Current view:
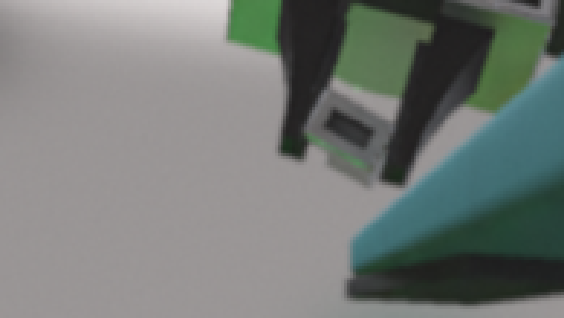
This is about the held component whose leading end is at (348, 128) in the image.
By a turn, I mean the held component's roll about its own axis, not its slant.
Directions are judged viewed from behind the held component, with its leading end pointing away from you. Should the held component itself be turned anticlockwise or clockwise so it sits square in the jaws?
clockwise
